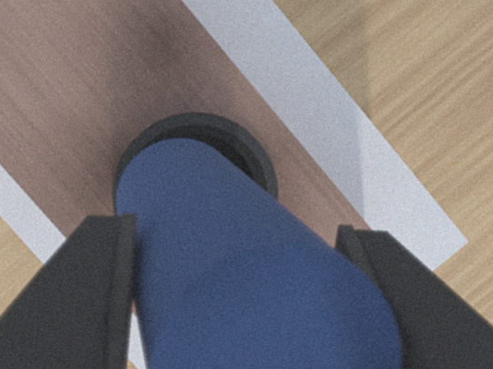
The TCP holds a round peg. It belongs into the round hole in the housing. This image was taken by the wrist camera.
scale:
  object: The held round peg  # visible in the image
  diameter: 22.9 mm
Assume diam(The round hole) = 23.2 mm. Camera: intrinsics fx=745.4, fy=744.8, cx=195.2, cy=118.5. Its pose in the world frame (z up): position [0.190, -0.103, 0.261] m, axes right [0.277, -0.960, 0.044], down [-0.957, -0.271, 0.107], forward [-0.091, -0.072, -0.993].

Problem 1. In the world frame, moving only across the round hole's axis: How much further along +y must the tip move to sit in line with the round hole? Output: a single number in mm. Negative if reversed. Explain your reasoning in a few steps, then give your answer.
Move right ≈ 3.2 mm, along [0.28, -0.96, 0.00]
Move toward the bottom of the picture ≈ 0.0 mm, along [-0.96, -0.28, 0.00]
y: 3.2 × -0.96 + 0.0 × -0.28 = -3.1 mm
Answer: -3.1
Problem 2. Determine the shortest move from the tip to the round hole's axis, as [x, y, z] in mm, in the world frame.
[0.9, -3.1, 0.0]
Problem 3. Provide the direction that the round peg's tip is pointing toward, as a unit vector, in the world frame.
[-0.03, 0.10, -0.99]
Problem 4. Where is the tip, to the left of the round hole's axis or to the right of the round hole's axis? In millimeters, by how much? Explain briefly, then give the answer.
Tip at [178, 200], round hole at [195, 196]
Gap along the axis ≈ 3.2 mm
Pushed straight in, it lands at [178, 196]
Its miss has a component of 17.1 px left
Scale that way ≈ 5.33 px/mm
Offset = 17.1 / 5.33 = 3.2 mm
Answer: Left, 3.2 mm
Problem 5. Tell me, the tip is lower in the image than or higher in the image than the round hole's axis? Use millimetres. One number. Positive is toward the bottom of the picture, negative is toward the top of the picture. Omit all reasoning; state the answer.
0.0
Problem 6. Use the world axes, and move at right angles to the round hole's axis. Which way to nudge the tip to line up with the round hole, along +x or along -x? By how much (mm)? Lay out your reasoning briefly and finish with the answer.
Move right ≈ 3.2 mm, along [0.28, -0.96, 0.00]
Move toward the bottom of the picture ≈ 0.0 mm, along [-0.96, -0.28, 0.00]
x: 3.2 × 0.28 + 0.0 × -0.96 = 0.9 mm
Answer: +x, 0.9 mm
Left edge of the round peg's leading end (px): [116, 201]
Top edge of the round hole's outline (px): [195, 135]
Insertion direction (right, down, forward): [-0.04, -0.11, 0.99]
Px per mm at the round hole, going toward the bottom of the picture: 5.2
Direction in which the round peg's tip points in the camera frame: [-0.14, -0.10, 0.98]
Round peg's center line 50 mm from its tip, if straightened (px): [188, 292]
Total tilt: 6°
